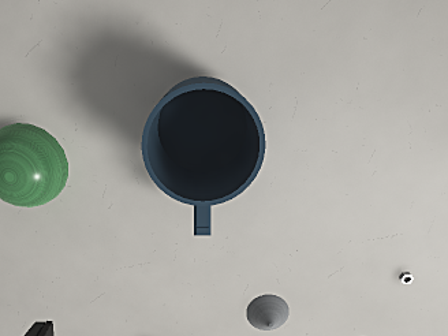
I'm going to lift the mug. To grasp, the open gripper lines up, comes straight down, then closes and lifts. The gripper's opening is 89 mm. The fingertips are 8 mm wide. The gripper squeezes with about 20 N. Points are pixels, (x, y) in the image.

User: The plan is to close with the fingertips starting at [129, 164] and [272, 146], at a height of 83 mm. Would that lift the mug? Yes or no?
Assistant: No
